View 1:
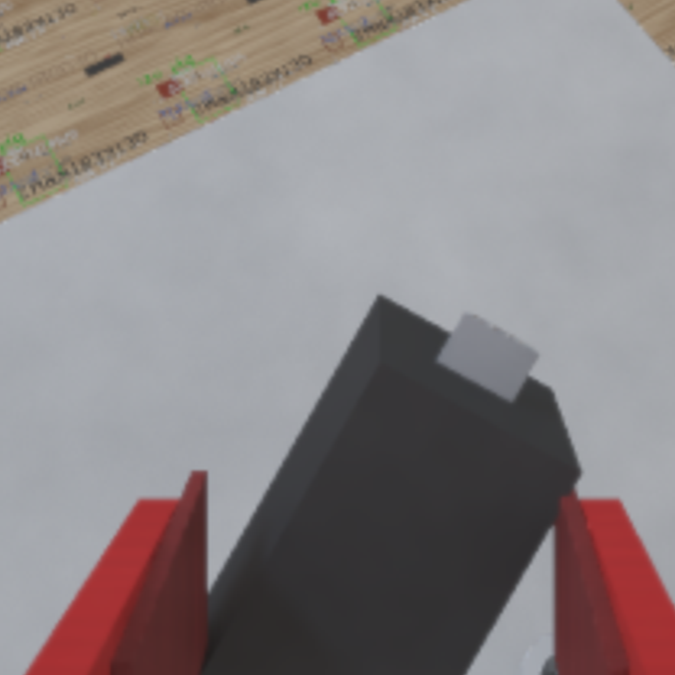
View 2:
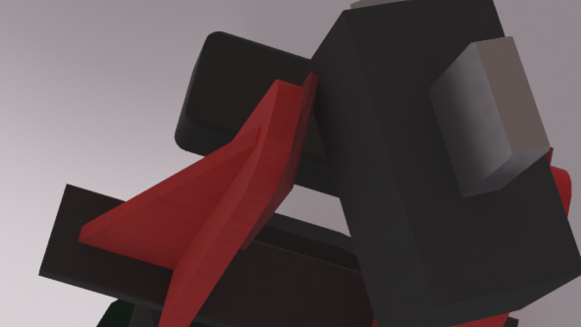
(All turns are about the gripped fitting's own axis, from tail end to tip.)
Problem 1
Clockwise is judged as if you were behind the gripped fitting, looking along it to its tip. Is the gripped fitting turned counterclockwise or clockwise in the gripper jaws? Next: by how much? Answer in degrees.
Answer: Clockwise, 30 degrees
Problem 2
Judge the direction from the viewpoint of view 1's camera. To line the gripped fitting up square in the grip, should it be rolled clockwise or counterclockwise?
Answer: Counterclockwise
